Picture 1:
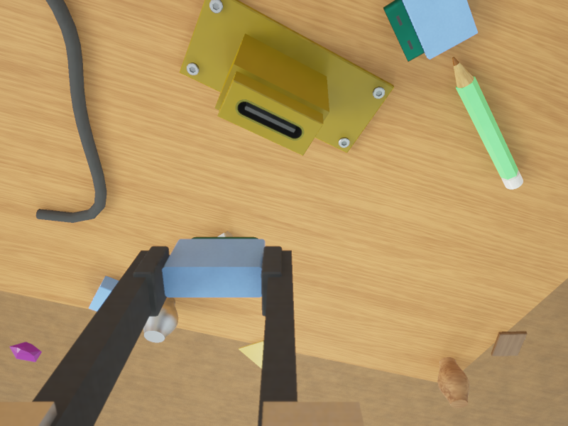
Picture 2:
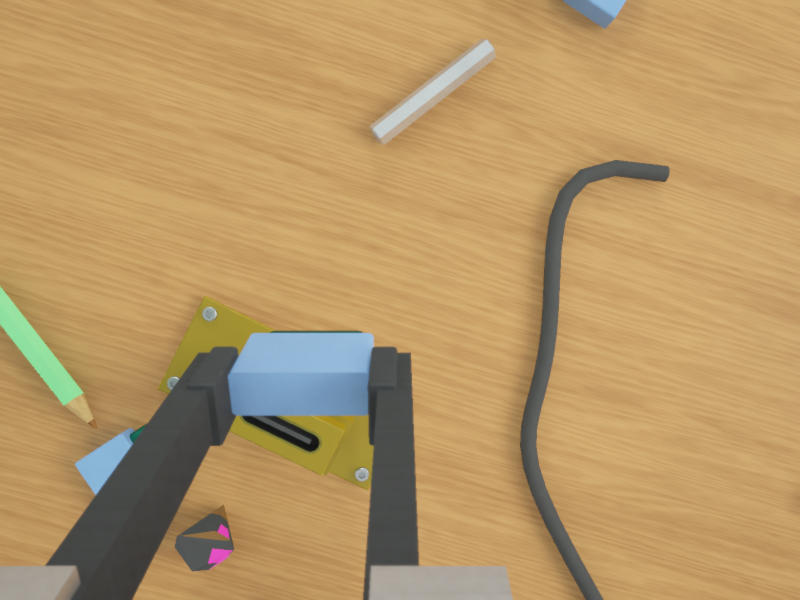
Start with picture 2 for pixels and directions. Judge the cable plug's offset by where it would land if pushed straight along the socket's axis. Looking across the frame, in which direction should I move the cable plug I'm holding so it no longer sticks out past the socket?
To the left.
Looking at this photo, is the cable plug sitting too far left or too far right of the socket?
It's sitting too far right.
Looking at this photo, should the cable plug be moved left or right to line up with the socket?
It should be moved left.
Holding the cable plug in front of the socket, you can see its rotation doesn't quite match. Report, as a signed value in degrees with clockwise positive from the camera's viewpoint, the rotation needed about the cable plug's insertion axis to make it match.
+27.3 degrees
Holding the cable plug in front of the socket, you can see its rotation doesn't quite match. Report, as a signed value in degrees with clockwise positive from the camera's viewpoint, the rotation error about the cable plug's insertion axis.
-27.3 degrees
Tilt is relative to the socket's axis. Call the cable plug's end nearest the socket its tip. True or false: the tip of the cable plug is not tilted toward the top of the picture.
False
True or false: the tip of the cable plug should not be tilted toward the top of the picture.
True
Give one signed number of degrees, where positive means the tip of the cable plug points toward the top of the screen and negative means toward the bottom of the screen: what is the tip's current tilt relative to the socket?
19.2
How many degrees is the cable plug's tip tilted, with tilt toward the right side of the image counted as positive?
2.6°
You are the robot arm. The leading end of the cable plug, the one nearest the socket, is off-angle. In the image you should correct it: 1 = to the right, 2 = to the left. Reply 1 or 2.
2
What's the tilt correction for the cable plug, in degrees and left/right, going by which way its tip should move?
2.6° left
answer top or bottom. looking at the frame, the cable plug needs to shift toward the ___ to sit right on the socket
bottom
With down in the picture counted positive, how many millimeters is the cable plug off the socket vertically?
-33.4 mm
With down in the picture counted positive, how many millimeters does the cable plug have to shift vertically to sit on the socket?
33.4 mm
